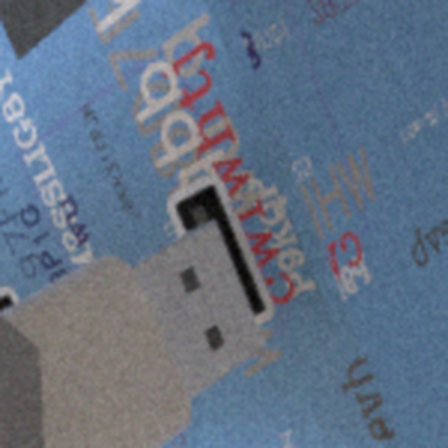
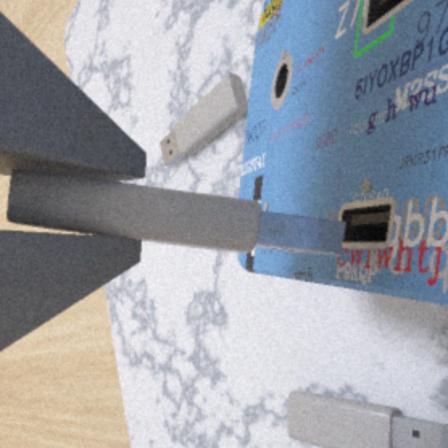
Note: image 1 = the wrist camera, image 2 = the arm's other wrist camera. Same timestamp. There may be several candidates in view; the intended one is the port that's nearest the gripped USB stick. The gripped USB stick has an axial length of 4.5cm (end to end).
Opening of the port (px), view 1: (220, 257)
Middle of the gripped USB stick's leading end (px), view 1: (223, 290)
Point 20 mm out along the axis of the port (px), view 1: (84, 347)
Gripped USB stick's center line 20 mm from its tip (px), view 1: (72, 388)
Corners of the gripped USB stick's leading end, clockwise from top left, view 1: (178, 236), (215, 217), (268, 346), (230, 358)
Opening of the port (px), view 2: (363, 224)
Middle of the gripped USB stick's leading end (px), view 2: (322, 239)
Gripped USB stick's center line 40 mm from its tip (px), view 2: (47, 203)
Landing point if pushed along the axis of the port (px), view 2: (352, 241)
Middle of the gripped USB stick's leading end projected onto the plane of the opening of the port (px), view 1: (250, 272)
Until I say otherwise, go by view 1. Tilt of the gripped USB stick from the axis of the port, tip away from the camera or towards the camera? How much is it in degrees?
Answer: Towards, 2.5°
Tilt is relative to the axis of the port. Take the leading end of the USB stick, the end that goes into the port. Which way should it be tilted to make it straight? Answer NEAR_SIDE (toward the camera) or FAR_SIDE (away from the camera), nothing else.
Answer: FAR_SIDE
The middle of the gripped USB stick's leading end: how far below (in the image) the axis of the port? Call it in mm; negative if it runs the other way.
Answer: +2.7
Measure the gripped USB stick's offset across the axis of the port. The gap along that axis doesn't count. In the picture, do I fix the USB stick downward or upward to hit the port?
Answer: Fix it upward in the picture.
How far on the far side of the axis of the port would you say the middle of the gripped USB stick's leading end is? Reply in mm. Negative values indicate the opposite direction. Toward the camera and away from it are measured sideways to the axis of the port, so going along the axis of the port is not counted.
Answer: -1.9
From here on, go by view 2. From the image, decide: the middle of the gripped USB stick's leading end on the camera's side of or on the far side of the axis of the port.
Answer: Far side
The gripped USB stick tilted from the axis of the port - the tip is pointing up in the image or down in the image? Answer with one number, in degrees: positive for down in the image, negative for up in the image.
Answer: +2.8
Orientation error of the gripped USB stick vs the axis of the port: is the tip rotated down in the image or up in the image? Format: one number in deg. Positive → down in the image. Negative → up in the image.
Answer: +2.8
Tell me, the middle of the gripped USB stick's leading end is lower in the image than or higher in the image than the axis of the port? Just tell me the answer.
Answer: Lower
